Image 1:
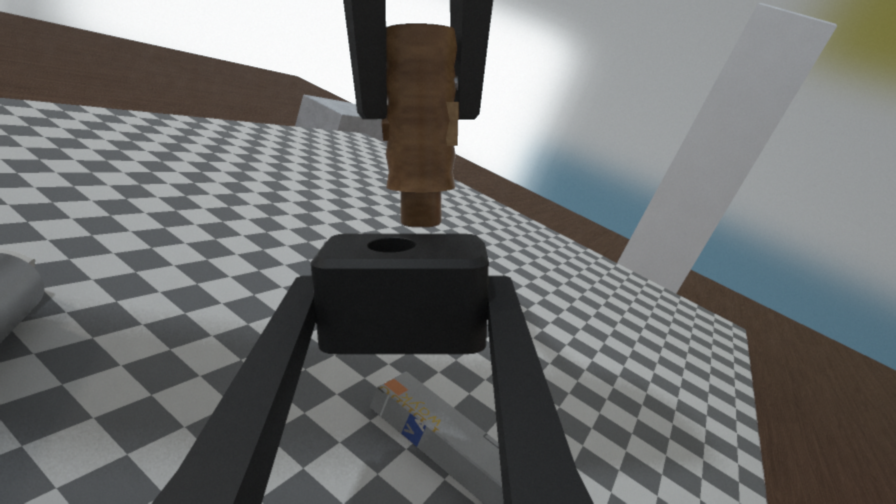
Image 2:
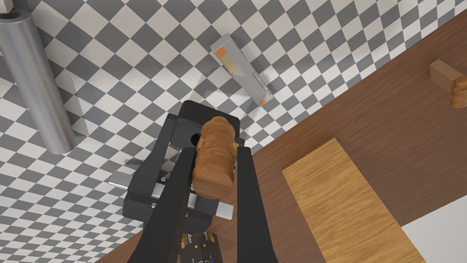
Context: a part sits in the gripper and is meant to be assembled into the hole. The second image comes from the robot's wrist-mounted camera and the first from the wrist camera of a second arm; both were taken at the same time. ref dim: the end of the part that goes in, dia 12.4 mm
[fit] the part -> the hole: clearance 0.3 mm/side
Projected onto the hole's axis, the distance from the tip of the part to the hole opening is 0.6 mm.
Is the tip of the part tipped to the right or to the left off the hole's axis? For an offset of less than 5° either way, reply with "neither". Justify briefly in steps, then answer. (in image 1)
Tip at (421, 223)
50 mm back along its center line: (420, 47)
If it were straight, that would be at (417, 46)
The difference has a component of 2.8 px to the right
At about 3.63 px/mm, that's 2.8 / 3.63 = 0.8 mm
Its back end leans asin(0.8 / 50) = 1° that way, so its tip points to the left
So: neither
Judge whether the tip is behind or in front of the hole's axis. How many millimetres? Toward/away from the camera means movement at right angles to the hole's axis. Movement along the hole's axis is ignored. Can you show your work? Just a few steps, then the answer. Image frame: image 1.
Image 1: tip at (421, 223), hole at (391, 244)
Image 2: tip at (219, 124), hole at (200, 140)
Let g be the gap along the axis, d the offset away from image 1's camera, and s the offset to the right in image 1
s ≈ 8.5 mm
In image 1 it looks 6.0 mm out along the axis: 0.95 g + 0.31 d - 0.01 s = 6.0
In image 2 it looks -13.1 mm out along the axis: 0.64 g - 0.77 d + 0.04 s = -13.1
Solving: g = 0.6 mm, d = 17.9 mm
So: behind, 17.9 mm
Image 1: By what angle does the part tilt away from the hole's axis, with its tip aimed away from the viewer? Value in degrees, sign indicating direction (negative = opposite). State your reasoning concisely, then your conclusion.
If it were straight, the part would be seen about 74° from end-on
It's seen about 78° from end-on
Its back end leans 78 - 74 = 4° away from the viewer, so its tip points toward the viewer
So: -4
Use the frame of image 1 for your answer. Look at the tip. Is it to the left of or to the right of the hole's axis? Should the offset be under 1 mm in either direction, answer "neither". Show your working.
Tip at (421, 223), hole at (391, 244)
Gap along the axis ≈ 0.6 mm
Pushed straight in, it lands at (421, 225)
Its miss has a component of 29.7 px to the right
Scale that way ≈ 3.49 px/mm
Offset = 29.7 / 3.49 = 8.5 mm
So: right
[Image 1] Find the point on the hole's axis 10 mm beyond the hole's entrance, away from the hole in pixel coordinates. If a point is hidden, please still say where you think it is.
(390, 208)
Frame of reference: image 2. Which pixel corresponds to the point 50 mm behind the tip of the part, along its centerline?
(213, 177)
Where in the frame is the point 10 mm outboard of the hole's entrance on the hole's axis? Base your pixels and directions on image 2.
(197, 150)
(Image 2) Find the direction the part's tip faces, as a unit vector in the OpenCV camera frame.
[0.01, -0.54, 0.84]
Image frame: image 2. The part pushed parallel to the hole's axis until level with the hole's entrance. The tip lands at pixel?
(219, 123)
